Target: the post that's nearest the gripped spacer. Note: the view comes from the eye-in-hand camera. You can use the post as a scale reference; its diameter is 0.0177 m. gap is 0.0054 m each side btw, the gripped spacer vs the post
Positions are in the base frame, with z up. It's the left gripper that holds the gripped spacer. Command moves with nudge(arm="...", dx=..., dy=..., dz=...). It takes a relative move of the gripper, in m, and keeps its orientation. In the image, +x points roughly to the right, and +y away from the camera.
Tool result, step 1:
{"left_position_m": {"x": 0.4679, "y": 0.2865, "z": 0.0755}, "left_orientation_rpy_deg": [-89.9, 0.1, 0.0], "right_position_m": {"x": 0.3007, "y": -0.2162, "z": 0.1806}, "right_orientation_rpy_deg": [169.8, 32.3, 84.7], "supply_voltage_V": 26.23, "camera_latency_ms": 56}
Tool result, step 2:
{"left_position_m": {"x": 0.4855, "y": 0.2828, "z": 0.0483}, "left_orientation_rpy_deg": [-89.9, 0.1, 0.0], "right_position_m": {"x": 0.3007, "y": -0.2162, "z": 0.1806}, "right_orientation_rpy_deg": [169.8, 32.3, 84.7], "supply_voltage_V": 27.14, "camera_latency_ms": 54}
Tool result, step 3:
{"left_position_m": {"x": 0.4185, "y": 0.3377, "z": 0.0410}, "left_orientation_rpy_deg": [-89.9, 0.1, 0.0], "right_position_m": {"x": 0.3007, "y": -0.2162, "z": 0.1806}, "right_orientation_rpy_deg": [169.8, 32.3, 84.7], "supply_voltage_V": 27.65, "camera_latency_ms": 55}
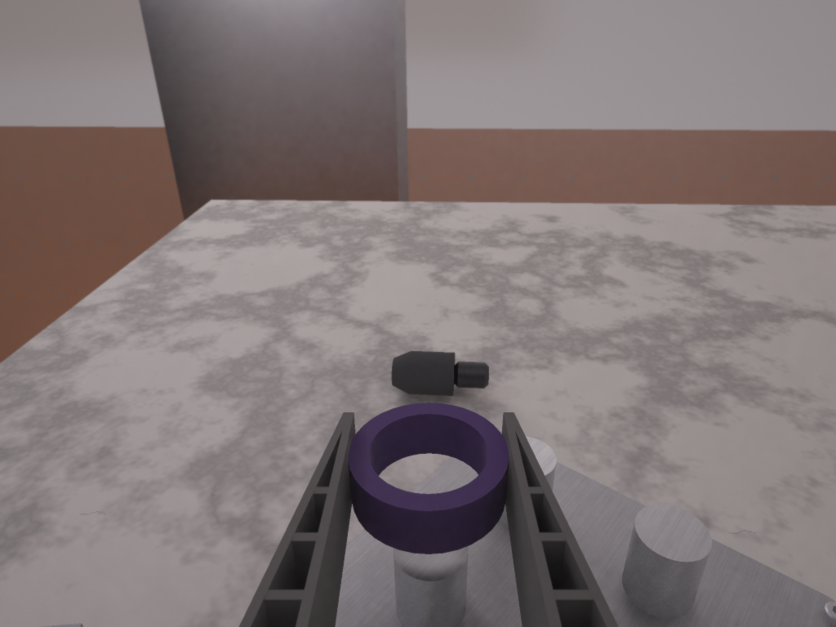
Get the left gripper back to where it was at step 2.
nudge(arm="left", dx=0.0670, dy=-0.0549, dz=0.0073)
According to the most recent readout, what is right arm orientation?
[169.8, 32.3, 84.7]
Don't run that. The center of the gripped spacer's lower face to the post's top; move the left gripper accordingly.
nudge(arm="left", dx=0.0005, dy=-0.0124, dz=-0.0058)
